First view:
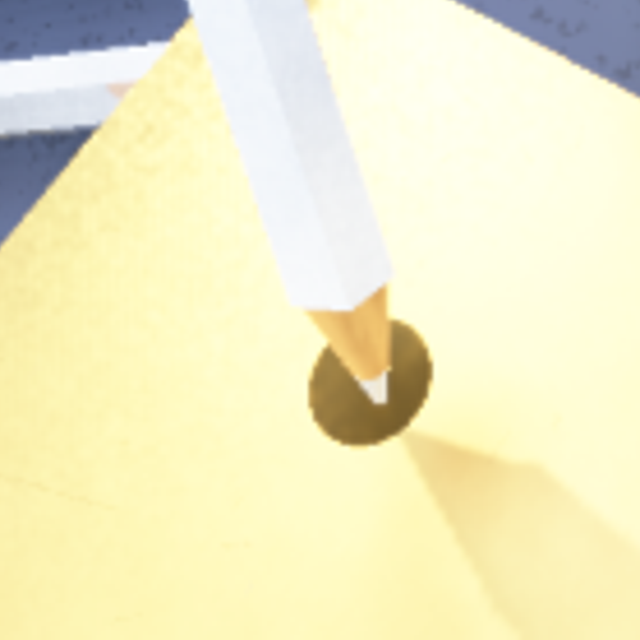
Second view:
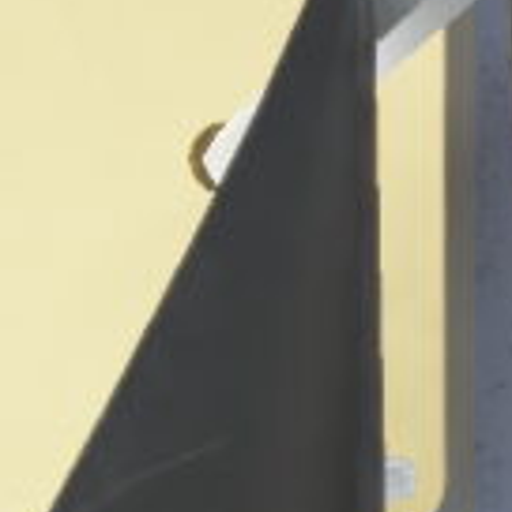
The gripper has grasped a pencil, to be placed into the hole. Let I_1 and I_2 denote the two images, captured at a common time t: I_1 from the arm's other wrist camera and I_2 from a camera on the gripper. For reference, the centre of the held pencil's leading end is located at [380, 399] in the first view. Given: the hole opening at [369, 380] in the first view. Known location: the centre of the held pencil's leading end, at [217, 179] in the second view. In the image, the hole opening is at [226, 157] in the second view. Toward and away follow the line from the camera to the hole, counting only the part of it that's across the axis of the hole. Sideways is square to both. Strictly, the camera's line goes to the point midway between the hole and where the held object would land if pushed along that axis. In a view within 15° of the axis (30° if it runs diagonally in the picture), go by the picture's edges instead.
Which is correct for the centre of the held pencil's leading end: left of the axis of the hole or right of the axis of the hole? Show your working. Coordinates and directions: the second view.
Bottom at [217, 179], hole at [226, 157]
Gap along the axis ≈ 1.5 mm
Pushed straight in, it lands at [219, 180]
Its miss has a component of 6.8 px left
Scale that way ≈ 8.44 px/mm
Offset = 6.8 / 8.44 = 0.8 mm
=> Left

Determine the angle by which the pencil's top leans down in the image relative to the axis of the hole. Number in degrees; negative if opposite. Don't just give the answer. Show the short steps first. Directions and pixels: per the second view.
Bottom at [217, 179]
50 mm back along its center line: [332, 71]
If it were straight, that would be at [155, 116]
The difference has a component of 50.1 px up in the image
At about 10.3 px/mm, that's 50.1 / 10.3 = 4.9 mm
Its top leans asin(4.9 / 50) = 6° that way, so its bottom points down in the image
=> -6

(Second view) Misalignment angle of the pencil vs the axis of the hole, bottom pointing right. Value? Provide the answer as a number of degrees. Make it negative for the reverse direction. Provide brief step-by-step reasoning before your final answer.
Bottom at [217, 179]
50 mm back along its center line: [332, 71]
If it were straight, that would be at [155, 116]
The difference has a component of 172.0 px right
At about 10.46 px/mm, that's 172.0 / 10.46 = 16.4 mm
Its top leans asin(16.4 / 50) = 19° that way, so its bottom points left
=> -19

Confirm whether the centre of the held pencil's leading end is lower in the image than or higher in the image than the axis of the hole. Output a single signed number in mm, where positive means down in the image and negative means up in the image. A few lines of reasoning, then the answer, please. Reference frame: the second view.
Bottom at [217, 179], hole at [226, 157]
Gap along the axis ≈ 1.5 mm
Pushed straight in, it lands at [219, 180]
Its miss has a component of 22.8 px down in the image
Scale that way ≈ 8.38 px/mm
Offset = 22.8 / 8.38 = 2.7 mm
=> 2.7
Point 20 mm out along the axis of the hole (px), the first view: [227, 202]
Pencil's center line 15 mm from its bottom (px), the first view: [314, 200]
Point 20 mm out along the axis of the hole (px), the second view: [205, 134]
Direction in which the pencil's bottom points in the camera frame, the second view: [-0.32, 0.31, 0.89]
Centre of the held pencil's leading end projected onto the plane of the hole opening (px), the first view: [390, 412]

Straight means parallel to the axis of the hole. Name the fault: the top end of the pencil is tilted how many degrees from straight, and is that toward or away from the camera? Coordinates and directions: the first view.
10 degrees away from the camera
